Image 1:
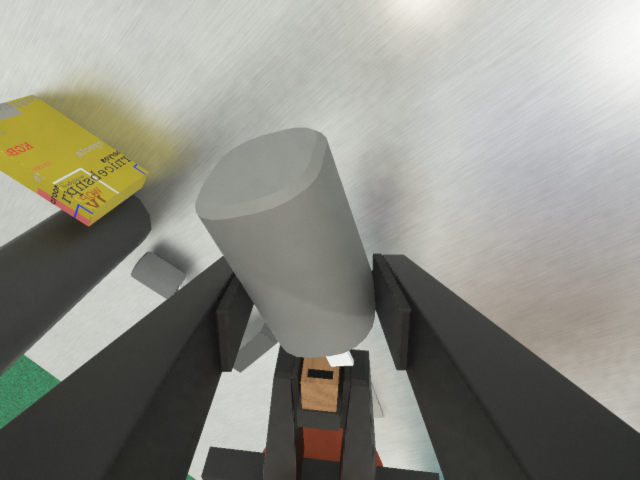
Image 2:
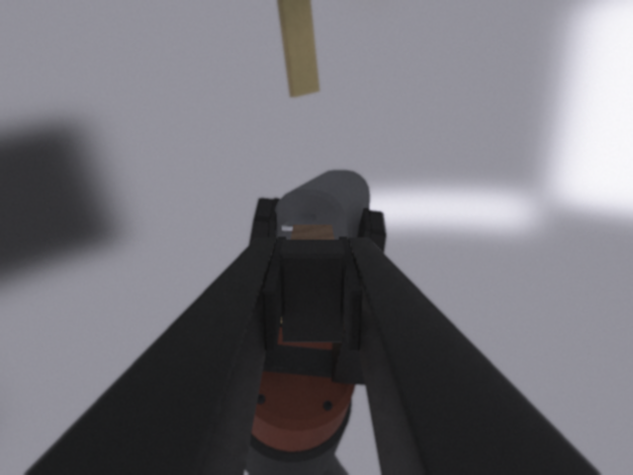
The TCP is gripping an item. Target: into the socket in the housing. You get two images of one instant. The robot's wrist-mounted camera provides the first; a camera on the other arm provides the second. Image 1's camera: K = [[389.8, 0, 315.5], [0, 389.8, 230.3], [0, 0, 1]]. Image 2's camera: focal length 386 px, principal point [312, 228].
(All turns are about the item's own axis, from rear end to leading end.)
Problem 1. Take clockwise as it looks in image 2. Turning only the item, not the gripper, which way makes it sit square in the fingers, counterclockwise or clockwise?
clockwise

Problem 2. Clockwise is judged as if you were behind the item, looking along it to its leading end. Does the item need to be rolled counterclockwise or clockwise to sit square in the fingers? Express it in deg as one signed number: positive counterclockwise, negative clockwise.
9

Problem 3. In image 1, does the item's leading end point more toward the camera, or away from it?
away
